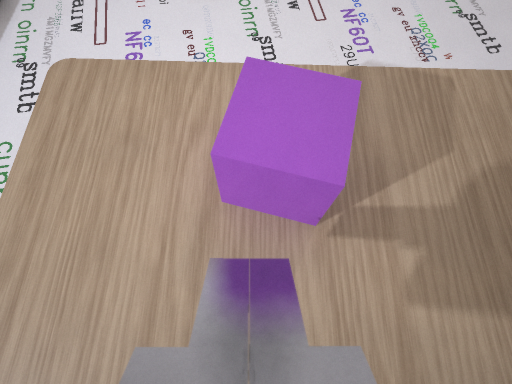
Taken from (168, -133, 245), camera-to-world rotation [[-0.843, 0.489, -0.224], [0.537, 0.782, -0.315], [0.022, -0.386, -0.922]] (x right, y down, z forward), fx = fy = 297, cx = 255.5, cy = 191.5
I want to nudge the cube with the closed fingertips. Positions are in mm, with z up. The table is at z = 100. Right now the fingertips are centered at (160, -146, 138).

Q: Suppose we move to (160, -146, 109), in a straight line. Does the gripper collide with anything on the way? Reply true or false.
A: false
